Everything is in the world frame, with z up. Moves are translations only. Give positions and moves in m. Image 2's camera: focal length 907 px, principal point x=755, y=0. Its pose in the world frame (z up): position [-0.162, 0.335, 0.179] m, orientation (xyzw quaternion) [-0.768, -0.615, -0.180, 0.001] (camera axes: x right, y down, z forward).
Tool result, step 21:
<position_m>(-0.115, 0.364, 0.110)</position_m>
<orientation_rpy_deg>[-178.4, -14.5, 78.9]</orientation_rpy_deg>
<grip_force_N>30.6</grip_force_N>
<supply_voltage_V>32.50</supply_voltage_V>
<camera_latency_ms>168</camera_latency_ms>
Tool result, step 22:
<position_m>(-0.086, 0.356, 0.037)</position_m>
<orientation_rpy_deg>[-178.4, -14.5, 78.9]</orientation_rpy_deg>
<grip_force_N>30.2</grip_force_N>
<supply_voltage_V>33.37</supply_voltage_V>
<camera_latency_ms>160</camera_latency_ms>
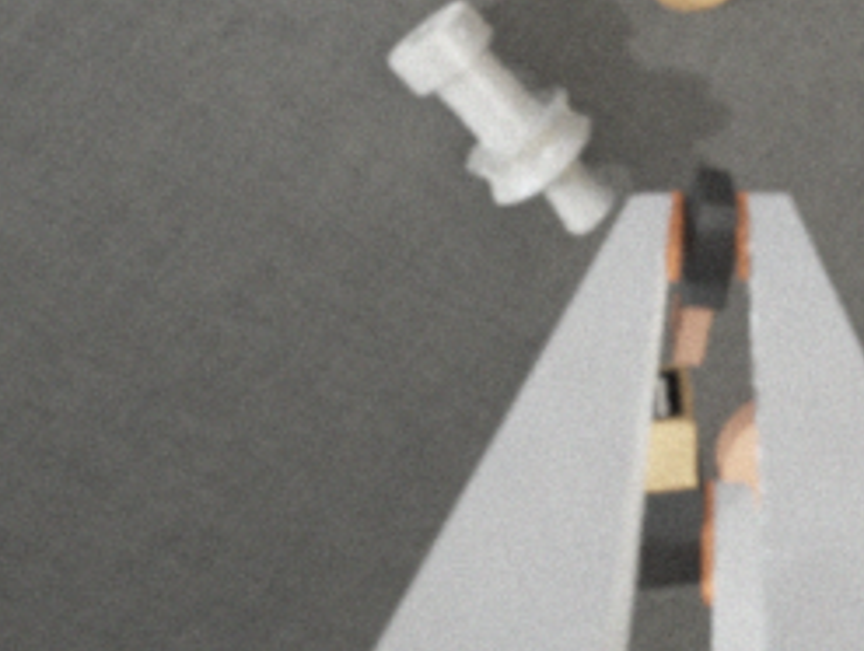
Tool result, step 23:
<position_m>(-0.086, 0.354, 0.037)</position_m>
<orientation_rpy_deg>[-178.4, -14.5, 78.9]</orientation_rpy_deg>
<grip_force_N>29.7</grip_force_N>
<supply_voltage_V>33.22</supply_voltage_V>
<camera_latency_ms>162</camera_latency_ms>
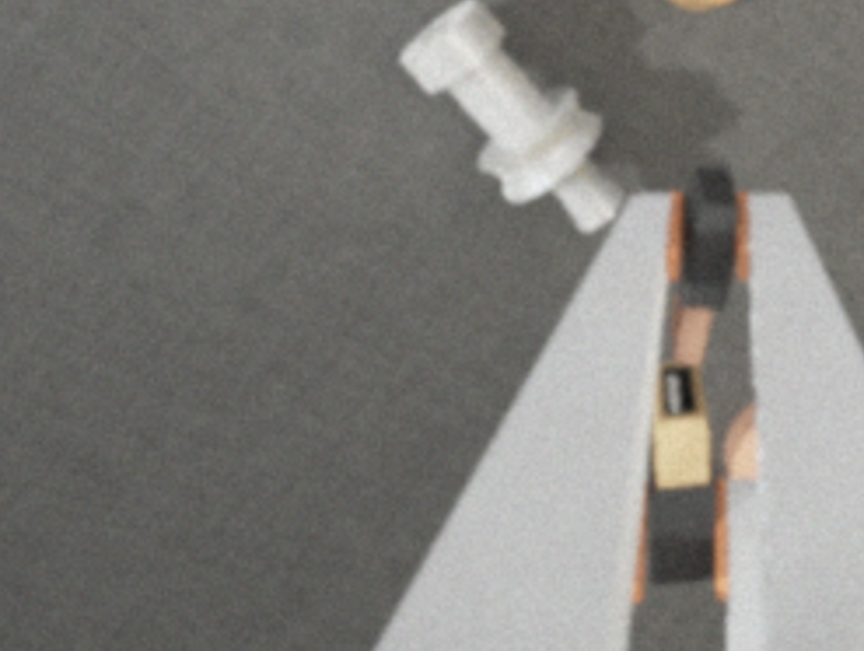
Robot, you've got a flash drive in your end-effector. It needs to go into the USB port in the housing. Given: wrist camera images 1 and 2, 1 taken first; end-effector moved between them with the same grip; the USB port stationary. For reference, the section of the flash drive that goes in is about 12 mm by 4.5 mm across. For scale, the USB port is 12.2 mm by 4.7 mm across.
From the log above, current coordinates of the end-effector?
(-0.086, 0.354, 0.037)
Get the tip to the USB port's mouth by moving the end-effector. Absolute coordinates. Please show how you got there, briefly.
Now at (-0.086, 0.354, 0.037)
Move by (0.010, -0.003, -0.002)
x: -0.086 + 0.010 = -0.076
y: 0.354 - 0.003 = 0.351
z: 0.037 - 0.002 = 0.035
Final answer: (-0.076, 0.351, 0.035)
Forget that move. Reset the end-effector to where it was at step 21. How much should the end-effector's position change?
(-0.029, 0.010, 0.073)
